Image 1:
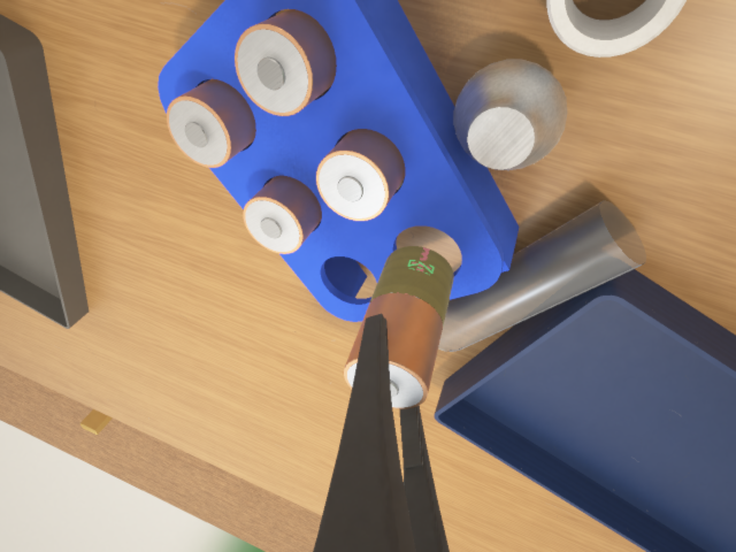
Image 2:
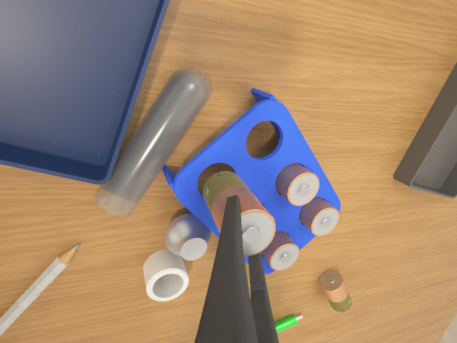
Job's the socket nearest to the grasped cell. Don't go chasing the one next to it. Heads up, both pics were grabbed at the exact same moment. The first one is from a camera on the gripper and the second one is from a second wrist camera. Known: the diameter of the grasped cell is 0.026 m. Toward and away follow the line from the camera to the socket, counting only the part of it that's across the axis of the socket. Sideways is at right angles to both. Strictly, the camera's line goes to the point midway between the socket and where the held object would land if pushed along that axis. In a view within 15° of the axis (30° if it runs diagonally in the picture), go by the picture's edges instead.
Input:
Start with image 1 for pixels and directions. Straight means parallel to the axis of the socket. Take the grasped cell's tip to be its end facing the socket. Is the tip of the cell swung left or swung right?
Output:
It's swung left.
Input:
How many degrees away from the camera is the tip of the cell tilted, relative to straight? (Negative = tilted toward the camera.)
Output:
-2°
